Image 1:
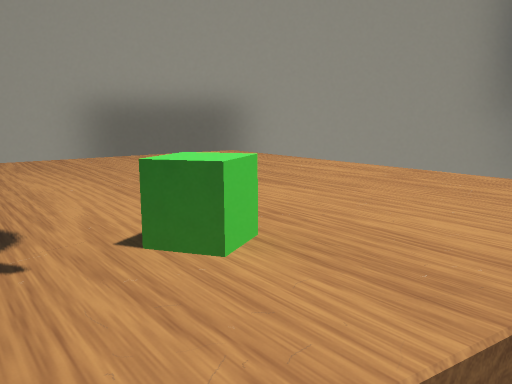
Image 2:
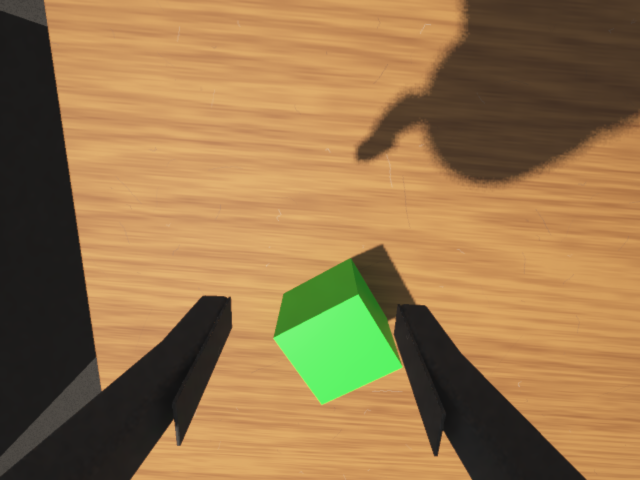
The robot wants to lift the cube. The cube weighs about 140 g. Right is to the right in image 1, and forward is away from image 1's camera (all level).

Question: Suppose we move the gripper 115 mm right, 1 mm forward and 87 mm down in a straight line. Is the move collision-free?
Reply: Yes.
